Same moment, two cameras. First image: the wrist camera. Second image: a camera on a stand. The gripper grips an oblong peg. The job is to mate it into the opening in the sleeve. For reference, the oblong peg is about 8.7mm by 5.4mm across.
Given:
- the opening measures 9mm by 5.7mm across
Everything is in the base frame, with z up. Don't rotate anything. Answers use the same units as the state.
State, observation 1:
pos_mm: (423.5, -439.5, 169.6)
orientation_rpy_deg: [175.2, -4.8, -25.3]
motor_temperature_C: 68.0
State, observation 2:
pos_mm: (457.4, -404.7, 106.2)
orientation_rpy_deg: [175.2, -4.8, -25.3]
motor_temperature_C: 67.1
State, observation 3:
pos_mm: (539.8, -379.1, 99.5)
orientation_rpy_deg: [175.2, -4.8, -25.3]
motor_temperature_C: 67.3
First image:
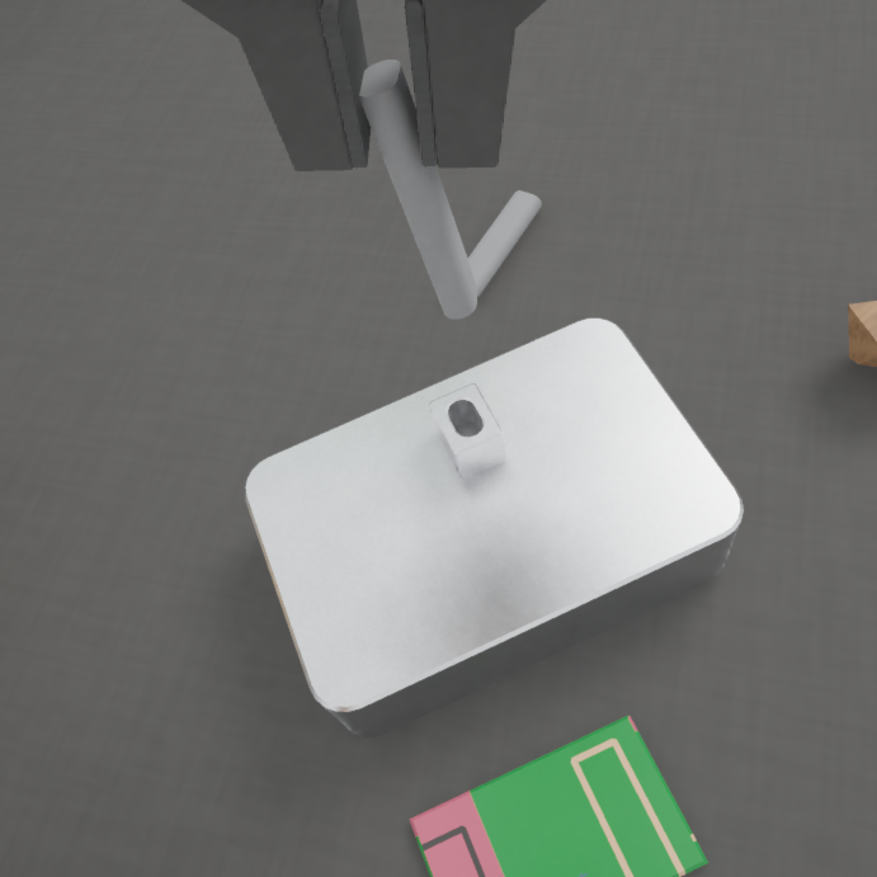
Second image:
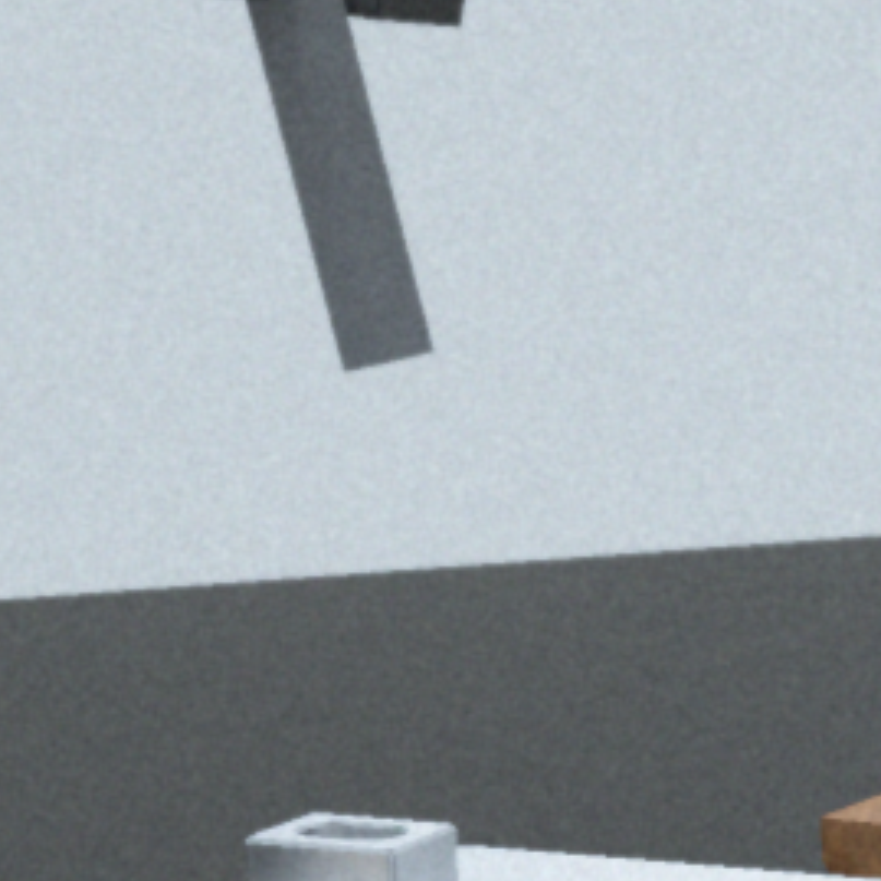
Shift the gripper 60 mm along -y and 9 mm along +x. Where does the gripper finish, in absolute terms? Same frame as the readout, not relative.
(548.8, -439.1, 99.5)
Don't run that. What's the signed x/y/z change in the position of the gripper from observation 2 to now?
(82.4, 25.6, -6.7)
